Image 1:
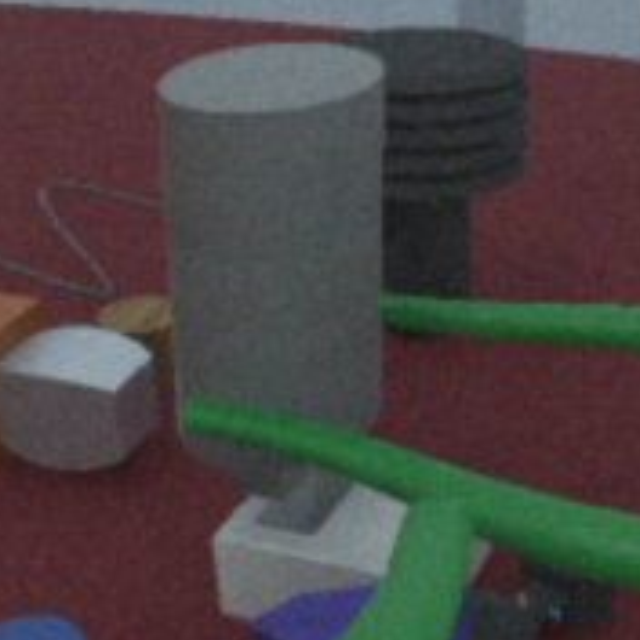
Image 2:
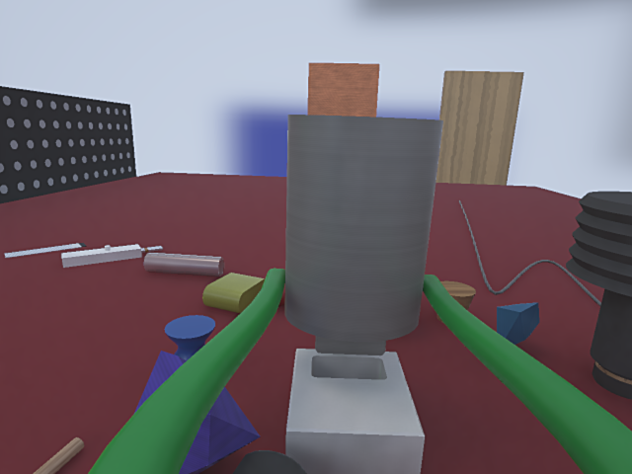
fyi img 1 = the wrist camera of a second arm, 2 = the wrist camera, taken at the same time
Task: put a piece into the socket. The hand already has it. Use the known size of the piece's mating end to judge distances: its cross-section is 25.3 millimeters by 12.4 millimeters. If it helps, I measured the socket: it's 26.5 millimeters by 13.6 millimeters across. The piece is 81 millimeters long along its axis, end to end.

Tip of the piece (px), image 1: (283, 467)
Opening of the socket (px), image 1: (310, 496)
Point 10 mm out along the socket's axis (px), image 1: (307, 453)
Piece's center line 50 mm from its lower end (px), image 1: (275, 236)
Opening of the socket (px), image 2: (348, 367)
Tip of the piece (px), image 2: (349, 345)
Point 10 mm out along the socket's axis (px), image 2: (349, 342)
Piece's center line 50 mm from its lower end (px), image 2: (357, 214)
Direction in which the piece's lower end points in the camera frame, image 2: [-0.04, 0.96, 0.28]
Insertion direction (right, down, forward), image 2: [-0.03, 0.97, 0.26]
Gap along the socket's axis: 5 mm
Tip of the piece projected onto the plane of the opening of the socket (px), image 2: (348, 358)
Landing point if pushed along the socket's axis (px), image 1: (285, 489)

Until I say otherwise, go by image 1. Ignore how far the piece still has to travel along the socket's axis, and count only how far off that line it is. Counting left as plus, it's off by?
5 mm

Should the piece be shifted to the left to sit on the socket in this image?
No

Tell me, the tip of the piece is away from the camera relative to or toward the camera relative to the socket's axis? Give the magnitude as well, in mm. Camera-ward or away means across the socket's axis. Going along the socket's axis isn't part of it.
Away, 3 mm

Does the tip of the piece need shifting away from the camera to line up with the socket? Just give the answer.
No

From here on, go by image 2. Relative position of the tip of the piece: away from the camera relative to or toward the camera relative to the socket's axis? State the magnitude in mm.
Away, 6 mm

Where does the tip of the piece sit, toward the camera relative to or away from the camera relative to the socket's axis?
Away
